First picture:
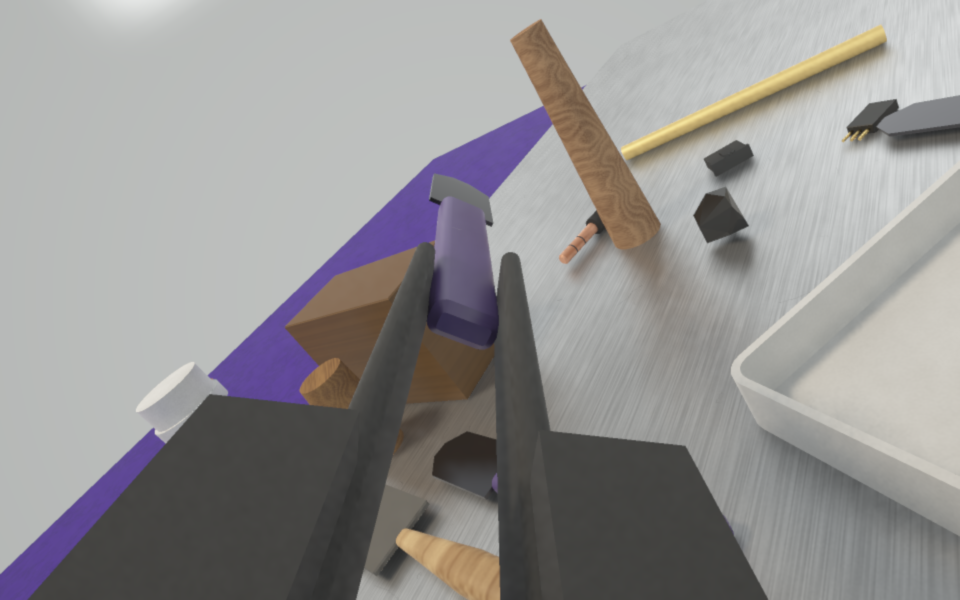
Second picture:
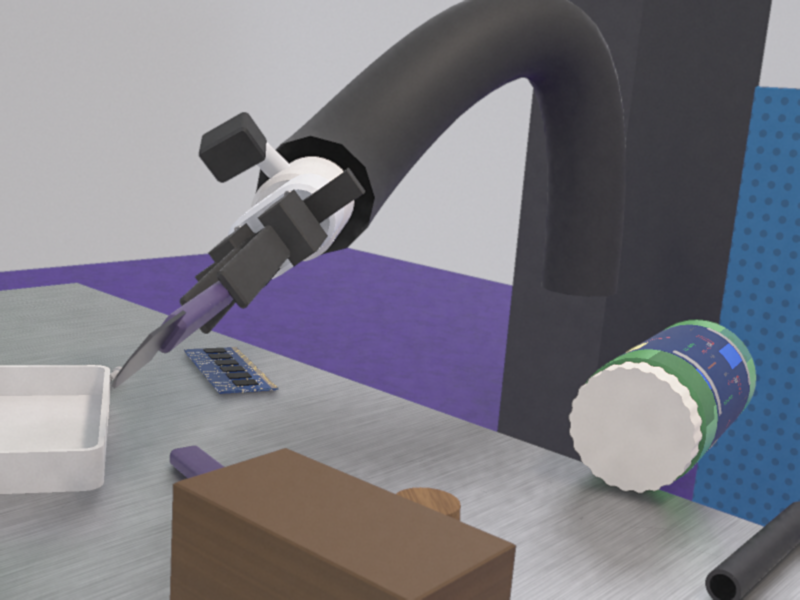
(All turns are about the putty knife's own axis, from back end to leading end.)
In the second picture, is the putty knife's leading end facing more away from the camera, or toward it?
Toward
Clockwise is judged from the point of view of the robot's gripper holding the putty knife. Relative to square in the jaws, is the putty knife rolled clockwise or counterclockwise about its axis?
Clockwise
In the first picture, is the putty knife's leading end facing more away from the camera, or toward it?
Away
